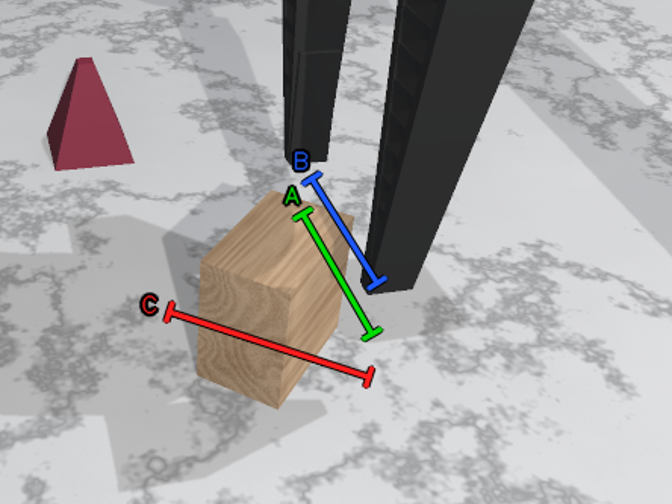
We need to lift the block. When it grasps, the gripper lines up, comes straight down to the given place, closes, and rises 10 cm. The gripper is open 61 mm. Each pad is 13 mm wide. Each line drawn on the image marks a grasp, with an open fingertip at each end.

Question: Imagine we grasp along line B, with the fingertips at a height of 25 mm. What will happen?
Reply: A finger catches its edge, and pushes it aside.
